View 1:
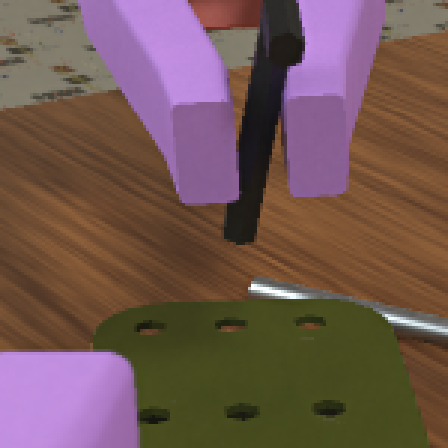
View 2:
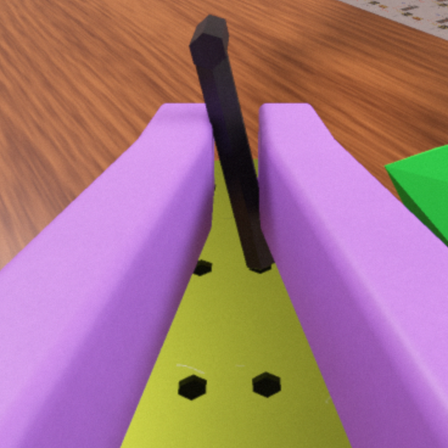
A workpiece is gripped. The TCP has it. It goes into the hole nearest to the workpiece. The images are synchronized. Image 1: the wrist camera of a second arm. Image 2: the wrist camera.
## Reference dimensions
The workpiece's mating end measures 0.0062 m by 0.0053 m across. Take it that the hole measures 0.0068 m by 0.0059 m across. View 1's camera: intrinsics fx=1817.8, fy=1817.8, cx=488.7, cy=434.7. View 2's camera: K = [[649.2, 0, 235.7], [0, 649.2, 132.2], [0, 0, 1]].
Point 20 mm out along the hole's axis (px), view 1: [239, 307]
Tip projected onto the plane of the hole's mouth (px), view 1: [242, 410]
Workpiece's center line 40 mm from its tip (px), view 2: [209, 50]
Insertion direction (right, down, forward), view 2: [0.05, 0.88, 0.47]
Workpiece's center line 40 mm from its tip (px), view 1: [279, 16]

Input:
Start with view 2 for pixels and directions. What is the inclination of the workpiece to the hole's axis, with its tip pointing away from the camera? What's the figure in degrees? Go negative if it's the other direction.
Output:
-8

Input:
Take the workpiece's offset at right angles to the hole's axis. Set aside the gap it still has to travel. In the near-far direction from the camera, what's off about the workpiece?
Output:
It's too near the camera.

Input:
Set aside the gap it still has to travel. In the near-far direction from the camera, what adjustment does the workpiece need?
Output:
Move it farther from the camera.
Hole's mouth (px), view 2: [266, 384]
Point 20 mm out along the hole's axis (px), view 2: [263, 311]
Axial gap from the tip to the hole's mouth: 0.033 m
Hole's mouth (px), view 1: [241, 411]
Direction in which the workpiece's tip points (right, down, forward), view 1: [-0.24, 0.81, 0.54]
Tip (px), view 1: [237, 237]
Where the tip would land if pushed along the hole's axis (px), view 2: [266, 387]
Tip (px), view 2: [261, 261]
